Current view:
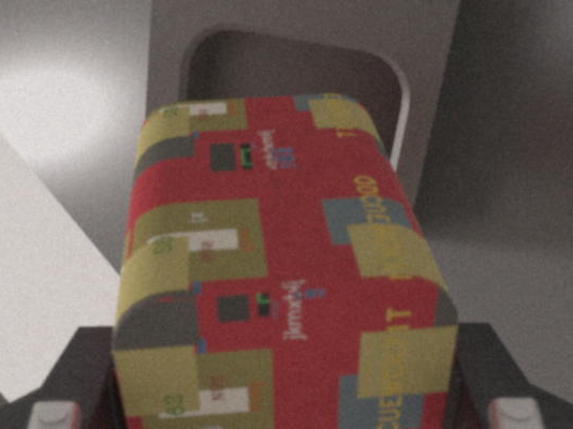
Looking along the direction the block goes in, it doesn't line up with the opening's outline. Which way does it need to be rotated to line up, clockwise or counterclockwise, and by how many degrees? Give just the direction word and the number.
clockwise 8.0
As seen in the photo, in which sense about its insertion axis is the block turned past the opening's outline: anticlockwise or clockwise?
anticlockwise
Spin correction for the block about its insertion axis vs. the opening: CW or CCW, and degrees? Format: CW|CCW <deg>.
CW 8.0
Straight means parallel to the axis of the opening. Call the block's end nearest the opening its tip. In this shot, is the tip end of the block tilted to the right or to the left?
It's tilted to the left.
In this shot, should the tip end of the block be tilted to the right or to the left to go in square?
It should be tilted to the right.
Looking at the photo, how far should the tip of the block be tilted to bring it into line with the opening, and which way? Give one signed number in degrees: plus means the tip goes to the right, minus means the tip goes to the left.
16.3°
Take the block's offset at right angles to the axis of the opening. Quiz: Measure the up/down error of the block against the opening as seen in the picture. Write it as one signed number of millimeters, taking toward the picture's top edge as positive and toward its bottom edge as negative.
-4.1 mm
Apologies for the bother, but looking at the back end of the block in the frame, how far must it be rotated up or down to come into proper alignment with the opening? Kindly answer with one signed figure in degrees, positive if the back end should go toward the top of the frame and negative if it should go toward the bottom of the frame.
+10.3°
